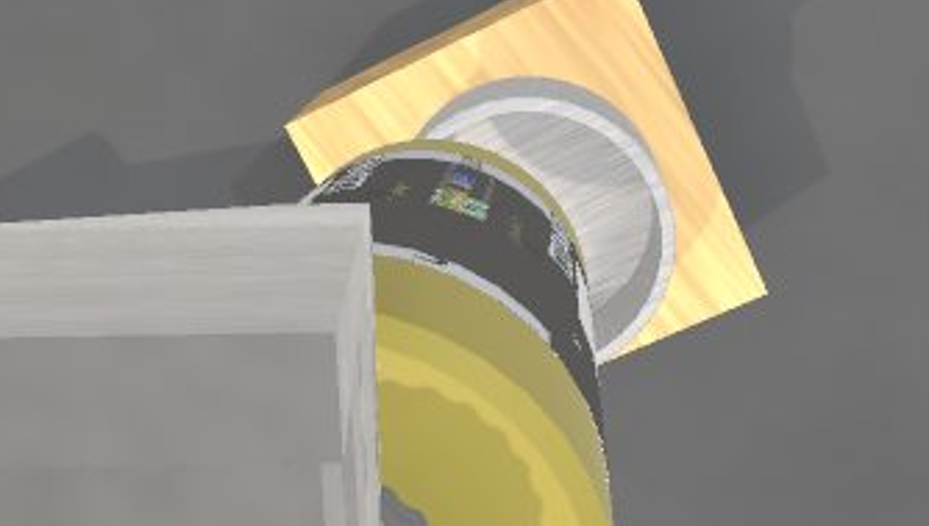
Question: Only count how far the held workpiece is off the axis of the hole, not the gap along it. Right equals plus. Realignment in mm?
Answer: 15.5 mm
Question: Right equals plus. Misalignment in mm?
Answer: -15.5 mm
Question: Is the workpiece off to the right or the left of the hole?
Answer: It's off to the left.
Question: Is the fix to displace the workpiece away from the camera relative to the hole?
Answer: Yes
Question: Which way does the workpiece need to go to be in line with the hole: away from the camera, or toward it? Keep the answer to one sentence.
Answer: It needs to go away from the camera.
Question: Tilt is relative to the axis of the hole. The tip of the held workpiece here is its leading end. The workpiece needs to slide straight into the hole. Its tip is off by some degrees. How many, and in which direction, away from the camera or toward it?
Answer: 4 degrees, away from the camera.
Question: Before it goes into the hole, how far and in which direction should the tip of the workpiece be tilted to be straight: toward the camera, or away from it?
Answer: 4° toward the camera
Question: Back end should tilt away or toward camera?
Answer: away
